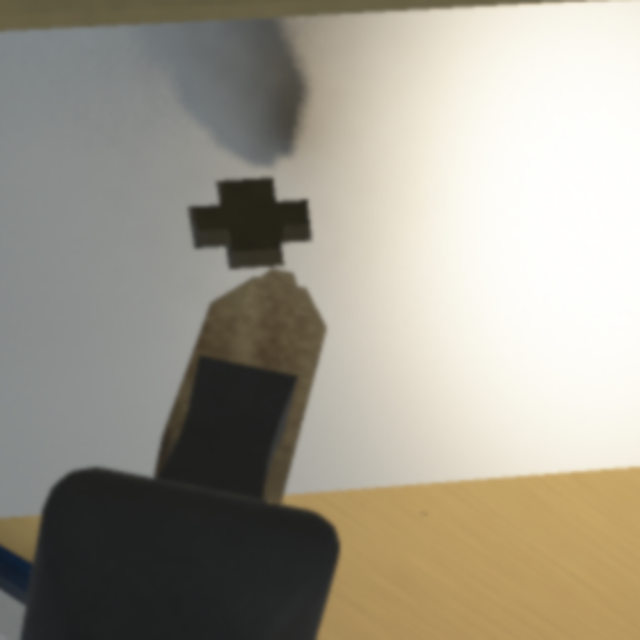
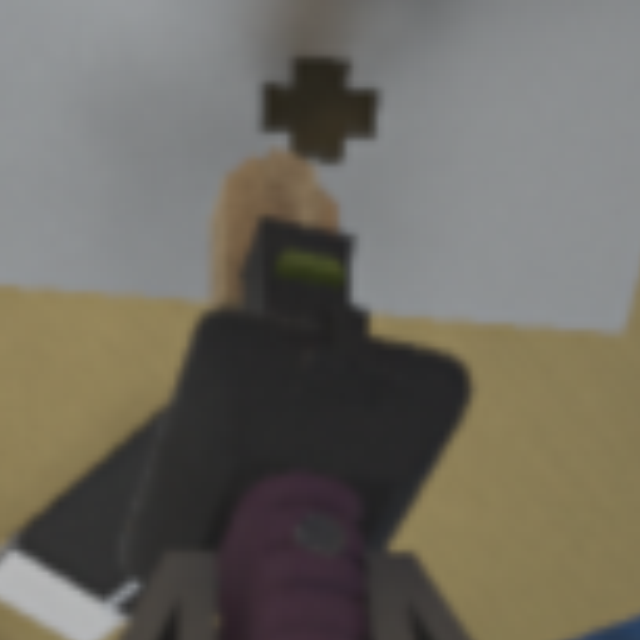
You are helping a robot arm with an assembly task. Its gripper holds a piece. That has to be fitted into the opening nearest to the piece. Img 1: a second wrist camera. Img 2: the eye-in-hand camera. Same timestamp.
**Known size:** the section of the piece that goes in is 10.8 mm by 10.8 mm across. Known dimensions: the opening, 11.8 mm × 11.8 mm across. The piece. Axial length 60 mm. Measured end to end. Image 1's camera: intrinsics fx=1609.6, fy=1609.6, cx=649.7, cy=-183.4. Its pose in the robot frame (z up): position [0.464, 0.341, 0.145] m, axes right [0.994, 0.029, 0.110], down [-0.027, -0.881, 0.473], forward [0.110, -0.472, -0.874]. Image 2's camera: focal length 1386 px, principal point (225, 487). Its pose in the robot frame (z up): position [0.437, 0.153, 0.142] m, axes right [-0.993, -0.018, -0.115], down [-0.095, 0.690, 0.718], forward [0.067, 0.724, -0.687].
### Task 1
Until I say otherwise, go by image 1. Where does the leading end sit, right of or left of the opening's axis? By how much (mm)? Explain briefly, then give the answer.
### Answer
Leading end at (278, 290), opening at (250, 224)
Gap along the axis ≈ 10.0 mm
Pushed straight in, it lands at (287, 217)
Its miss has a component of 35.5 px right
Scale that way ≈ 10.17 px/mm
Offset = 35.5 / 10.17 = 3.5 mm
Answer: right, 3.5 mm

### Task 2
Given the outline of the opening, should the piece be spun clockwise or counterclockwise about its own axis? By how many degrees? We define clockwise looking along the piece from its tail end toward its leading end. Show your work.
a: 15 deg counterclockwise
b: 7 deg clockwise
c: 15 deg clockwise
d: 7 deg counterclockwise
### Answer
Across its leading end, its midline runs from (252, 284) to (304, 295)
Matched to the opening, that would run from (252, 289) to (304, 290)
So it's rolled about 15° clockwise
Answer: a

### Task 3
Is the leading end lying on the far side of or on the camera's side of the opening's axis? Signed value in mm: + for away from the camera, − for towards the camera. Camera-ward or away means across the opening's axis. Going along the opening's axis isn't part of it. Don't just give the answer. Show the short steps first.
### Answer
Image 1: leading end at (278, 290), opening at (250, 224)
Image 2: leading end at (272, 170), opening at (318, 111)
Let g be the gap along the axis, d the offset away from image 1's camera, and s the offset to the right in image 1
s ≈ 3.5 mm
In image 1 it looks 5.8 mm out along the axis: 0.68 g + 0.74 d - 0.01 s = 5.8
In image 2 it looks 5.8 mm out along the axis: 0.52 g - 0.85 d - 0.12 s = 5.8
Solving: g = 9.9 mm, d = -1.2 mm
Answer: -1.2

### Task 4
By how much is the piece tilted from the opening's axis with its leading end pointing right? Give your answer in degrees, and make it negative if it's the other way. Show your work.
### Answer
Leading end at (278, 290)
30 mm back along its center line: (196, 554)
If it were straight, that would be at (243, 568)
The difference has a component of 48.8 px left
At about 13.06 px/mm, that's 48.8 / 13.06 = 3.7 mm
Its tail end leans asin(3.7 / 30) = 7° that way, so its leading end points right
Answer: +7

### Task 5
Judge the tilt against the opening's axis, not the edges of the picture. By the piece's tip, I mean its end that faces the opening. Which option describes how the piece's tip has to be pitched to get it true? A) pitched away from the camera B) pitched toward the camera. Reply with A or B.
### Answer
B

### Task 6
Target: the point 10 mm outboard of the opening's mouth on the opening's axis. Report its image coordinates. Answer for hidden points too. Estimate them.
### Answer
(239, 297)

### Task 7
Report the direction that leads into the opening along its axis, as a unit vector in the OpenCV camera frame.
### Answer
[-0.11, -0.47, 0.87]

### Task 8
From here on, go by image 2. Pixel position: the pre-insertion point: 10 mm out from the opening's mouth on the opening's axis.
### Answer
(311, 168)

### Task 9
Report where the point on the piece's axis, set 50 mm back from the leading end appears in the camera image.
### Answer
(288, 599)

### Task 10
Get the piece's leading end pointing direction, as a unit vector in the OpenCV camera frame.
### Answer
[0.00, -0.76, 0.65]

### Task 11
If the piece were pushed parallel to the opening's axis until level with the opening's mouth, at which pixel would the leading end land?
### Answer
(282, 114)
